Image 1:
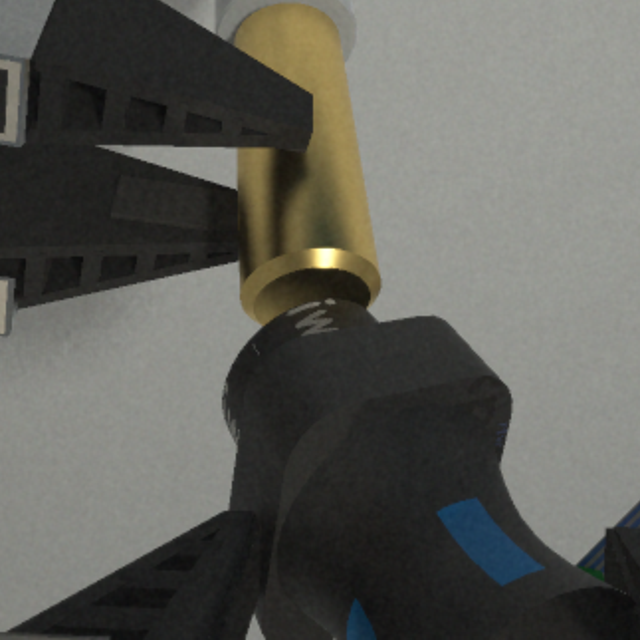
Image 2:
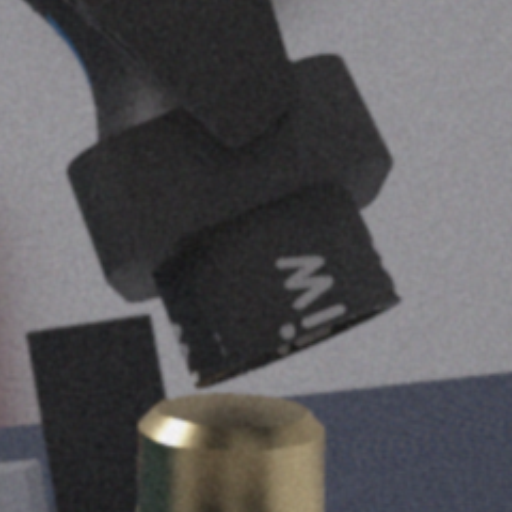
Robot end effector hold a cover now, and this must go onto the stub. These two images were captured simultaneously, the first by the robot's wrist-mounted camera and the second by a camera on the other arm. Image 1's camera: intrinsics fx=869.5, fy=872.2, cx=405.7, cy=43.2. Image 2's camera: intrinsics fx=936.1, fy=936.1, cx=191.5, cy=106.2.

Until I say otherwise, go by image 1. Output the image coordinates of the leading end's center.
[306, 376]
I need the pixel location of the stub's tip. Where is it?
[312, 303]
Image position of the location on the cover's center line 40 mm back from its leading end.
[436, 580]
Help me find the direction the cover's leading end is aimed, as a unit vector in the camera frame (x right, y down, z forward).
[-0.48, -0.30, 0.82]
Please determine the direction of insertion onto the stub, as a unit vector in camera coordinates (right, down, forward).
[-0.16, -0.64, 0.75]
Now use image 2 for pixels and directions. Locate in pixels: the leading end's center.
[299, 346]
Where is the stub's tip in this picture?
[231, 408]
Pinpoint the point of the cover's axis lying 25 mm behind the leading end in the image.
[221, 165]
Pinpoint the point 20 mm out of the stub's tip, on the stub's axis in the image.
[233, 243]
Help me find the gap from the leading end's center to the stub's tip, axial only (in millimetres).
7.6 mm
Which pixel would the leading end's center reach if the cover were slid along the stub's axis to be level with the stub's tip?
[299, 409]
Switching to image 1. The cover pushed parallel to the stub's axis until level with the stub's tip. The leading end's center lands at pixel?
[303, 333]
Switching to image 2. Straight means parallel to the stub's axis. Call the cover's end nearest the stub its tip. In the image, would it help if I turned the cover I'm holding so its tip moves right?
No
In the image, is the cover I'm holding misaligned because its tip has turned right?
Yes
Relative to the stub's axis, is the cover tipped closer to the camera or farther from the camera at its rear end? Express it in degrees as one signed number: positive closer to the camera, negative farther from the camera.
-13
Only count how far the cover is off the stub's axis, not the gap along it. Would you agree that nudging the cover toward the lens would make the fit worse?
No
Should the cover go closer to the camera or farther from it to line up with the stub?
Closer
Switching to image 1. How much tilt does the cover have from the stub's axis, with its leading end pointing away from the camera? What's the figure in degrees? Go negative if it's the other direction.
19
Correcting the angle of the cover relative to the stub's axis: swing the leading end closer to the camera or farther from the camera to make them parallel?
closer
